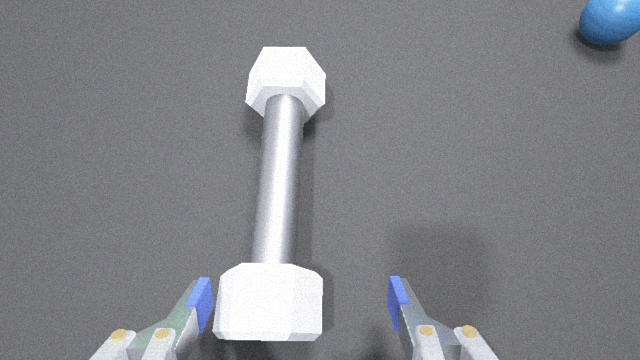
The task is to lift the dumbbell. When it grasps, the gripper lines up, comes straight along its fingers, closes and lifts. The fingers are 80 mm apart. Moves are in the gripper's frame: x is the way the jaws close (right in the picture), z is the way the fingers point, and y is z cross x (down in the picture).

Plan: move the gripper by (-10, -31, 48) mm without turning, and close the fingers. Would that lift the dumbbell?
Yes

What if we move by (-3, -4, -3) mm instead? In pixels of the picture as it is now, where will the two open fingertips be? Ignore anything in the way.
(200, 290) and (382, 288)

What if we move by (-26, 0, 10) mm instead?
(164, 278) and (329, 276)
